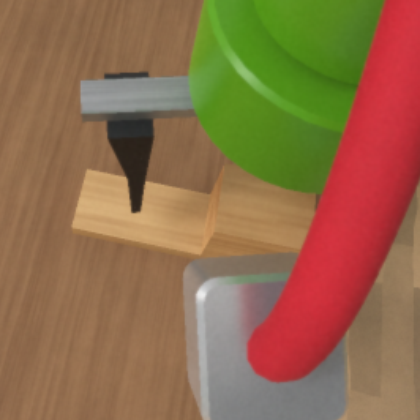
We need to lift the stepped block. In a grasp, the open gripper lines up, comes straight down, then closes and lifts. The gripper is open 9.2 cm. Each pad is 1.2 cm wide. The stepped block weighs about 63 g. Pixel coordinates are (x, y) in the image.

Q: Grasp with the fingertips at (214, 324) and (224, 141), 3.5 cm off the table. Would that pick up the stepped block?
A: Yes.
